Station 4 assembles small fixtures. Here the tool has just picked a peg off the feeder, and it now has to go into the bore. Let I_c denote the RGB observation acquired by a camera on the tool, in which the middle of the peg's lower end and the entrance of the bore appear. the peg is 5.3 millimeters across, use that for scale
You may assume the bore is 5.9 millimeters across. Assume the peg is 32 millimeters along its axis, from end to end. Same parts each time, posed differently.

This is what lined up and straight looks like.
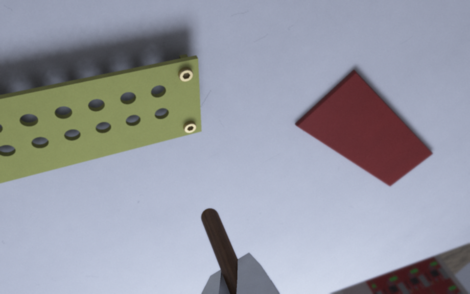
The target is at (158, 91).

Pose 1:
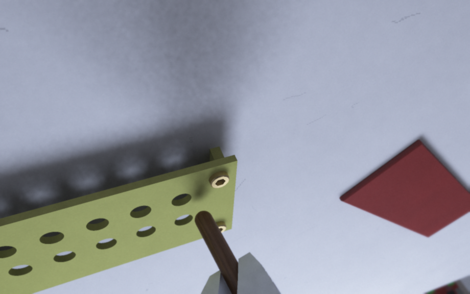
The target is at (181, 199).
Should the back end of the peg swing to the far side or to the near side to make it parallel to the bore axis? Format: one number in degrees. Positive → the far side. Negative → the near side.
0
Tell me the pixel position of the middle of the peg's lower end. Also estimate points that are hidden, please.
(200, 212)
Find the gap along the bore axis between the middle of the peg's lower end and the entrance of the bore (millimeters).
3.0 mm

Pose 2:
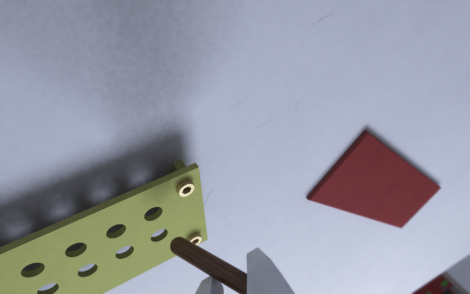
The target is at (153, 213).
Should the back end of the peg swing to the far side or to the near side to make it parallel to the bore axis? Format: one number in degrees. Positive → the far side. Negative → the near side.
7
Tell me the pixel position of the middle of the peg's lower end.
(172, 242)
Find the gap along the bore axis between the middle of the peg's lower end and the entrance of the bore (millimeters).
10.1 mm

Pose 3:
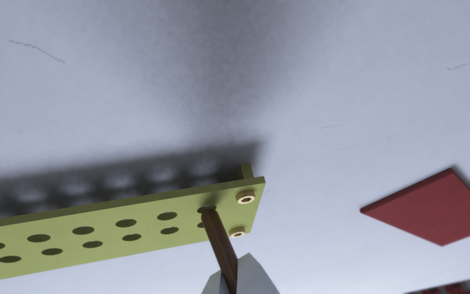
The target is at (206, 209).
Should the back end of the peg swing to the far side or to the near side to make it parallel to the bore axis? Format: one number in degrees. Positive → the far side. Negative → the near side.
9
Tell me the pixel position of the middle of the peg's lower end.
(207, 210)
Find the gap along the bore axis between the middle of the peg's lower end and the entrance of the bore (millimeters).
0.3 mm

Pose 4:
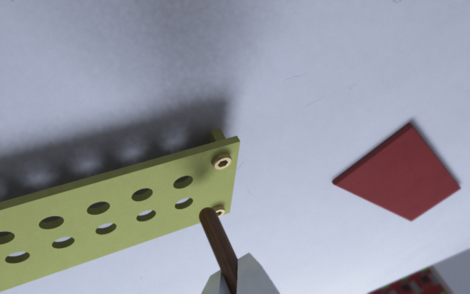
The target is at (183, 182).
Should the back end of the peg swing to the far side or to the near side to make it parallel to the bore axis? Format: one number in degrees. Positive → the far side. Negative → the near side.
-1
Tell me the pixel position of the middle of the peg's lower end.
(204, 208)
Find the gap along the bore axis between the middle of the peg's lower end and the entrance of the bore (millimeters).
6.1 mm

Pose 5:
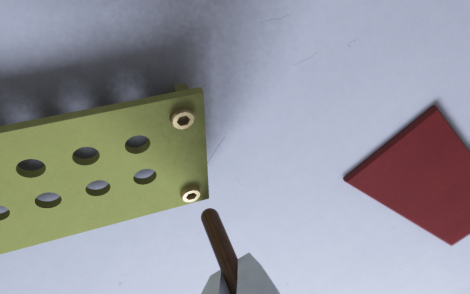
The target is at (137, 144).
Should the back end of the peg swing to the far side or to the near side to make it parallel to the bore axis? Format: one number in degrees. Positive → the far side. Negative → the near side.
-3
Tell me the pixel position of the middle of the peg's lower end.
(207, 210)
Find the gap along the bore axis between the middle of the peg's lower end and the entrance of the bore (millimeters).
2.0 mm

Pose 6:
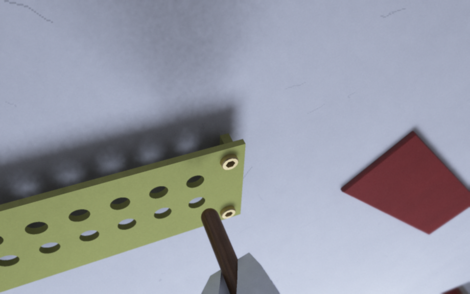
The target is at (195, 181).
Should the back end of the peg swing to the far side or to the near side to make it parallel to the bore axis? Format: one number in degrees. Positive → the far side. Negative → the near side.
0
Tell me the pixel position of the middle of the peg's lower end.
(207, 210)
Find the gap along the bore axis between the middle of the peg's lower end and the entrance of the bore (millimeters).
11.2 mm

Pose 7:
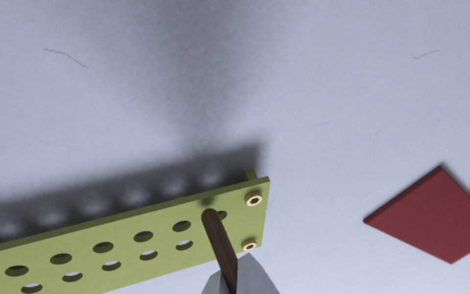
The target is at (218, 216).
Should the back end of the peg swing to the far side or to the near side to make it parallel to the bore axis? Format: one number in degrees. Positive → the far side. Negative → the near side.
-2
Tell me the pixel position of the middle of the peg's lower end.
(207, 210)
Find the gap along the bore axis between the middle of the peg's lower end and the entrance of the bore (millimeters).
1.1 mm
